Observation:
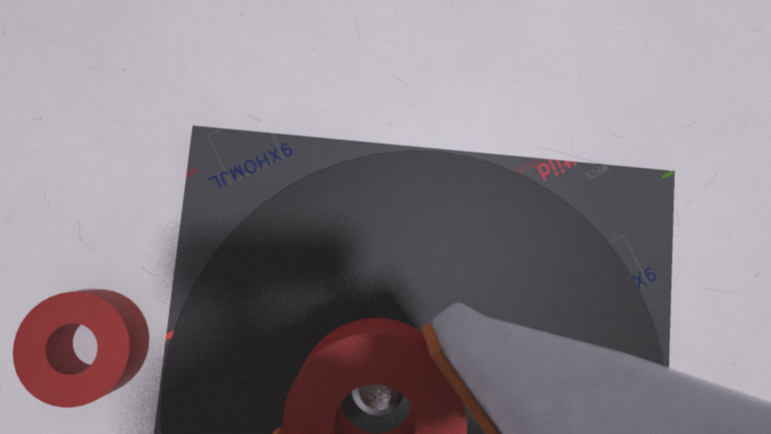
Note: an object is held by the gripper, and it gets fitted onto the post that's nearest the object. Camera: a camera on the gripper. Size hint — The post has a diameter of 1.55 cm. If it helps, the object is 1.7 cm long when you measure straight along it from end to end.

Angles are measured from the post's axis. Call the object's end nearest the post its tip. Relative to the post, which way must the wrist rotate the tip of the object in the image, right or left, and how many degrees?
Left, 3 degrees

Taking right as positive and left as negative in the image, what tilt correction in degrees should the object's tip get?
-3°

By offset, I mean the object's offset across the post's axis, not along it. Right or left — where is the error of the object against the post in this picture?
Left

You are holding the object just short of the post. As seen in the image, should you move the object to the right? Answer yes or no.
Yes

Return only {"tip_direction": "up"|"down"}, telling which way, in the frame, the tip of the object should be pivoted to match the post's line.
{"tip_direction": "down"}
